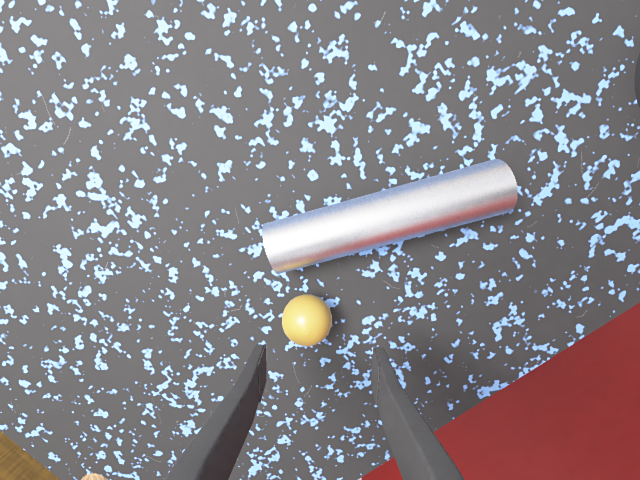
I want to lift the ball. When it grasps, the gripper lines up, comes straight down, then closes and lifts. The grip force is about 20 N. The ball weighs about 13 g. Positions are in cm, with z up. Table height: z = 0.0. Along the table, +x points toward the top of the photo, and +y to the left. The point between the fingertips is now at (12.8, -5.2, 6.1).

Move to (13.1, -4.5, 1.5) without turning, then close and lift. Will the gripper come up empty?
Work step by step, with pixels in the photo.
Open fingertips: (267, 318) and (350, 320)
Their height above the table: 1.5 cm
Way in: clear.
The fingers overlap it by 2.0 cm from their tips.
Width at the pads: 3.4 cm
Once gripped, the pads press on it head-on.
Weight: about 13 g
Center of mass: (307, 319), 0.1 cm horizontally from the middle of where it's gripped
The pads can hold that.
Answer: No.
